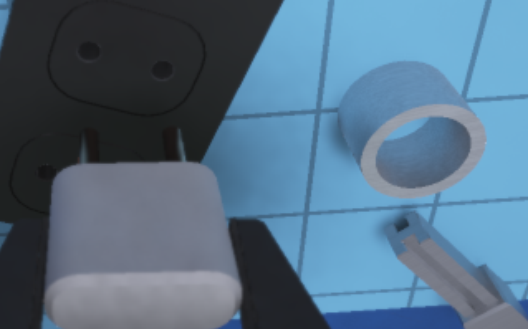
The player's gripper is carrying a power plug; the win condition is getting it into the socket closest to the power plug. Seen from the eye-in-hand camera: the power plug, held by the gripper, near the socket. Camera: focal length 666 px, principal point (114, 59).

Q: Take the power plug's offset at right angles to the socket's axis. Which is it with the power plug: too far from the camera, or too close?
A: Too far from the camera, 8.7 mm.
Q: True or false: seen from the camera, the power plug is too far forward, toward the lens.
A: False
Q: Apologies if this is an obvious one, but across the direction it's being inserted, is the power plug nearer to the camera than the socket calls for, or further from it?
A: further
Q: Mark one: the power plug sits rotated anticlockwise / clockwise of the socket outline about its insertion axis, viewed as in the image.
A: anticlockwise
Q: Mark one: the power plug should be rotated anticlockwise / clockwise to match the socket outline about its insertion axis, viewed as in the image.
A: clockwise
